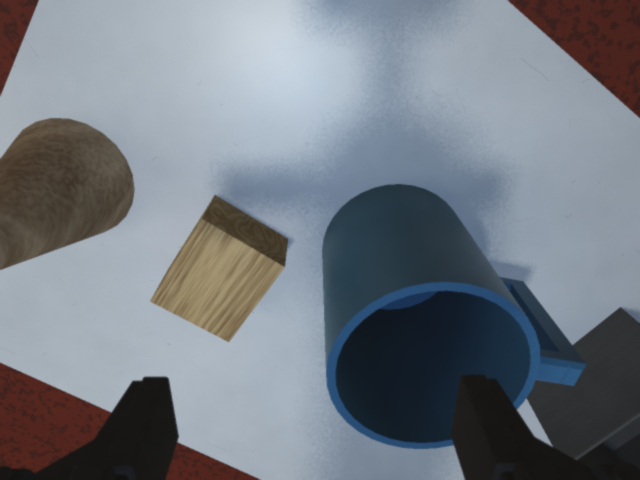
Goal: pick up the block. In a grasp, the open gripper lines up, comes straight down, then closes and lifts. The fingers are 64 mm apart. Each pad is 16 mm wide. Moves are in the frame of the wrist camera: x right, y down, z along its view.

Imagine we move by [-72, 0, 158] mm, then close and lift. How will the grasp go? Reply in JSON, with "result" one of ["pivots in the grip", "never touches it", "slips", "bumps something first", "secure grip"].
{"result": "bumps something first"}

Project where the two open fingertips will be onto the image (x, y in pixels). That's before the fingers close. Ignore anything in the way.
[131, 308] and [246, 307]

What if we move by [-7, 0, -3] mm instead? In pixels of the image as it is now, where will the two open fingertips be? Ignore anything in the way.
[138, 411] and [426, 409]
